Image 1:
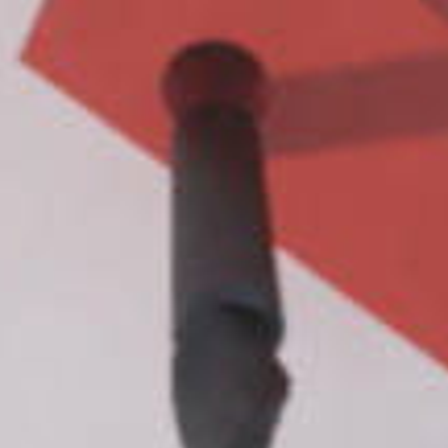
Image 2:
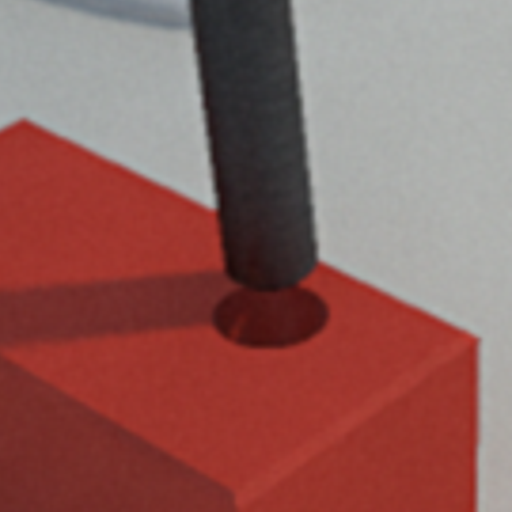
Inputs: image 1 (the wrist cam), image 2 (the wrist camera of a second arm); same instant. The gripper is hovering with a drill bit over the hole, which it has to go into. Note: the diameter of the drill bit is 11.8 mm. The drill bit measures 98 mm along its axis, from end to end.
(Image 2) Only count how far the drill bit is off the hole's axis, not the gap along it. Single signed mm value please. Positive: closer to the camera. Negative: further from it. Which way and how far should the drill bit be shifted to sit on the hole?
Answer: 5
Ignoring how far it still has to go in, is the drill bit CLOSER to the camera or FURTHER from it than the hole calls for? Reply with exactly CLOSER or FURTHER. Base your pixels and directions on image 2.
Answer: FURTHER
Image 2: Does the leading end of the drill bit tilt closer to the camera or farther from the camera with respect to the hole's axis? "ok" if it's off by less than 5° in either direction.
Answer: ok
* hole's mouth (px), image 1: (215, 90)
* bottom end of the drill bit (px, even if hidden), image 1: (215, 137)
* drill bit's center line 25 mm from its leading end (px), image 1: (222, 238)
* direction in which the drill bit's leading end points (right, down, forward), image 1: [-0.12, -0.60, 0.79]
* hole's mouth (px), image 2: (270, 315)
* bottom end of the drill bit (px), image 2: (272, 270)
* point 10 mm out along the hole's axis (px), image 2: (267, 245)
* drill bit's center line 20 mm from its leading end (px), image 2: (255, 128)
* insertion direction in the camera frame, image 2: [0.00, 0.86, 0.51]
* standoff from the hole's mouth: 3 mm
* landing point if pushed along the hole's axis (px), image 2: (273, 290)
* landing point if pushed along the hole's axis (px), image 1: (216, 126)
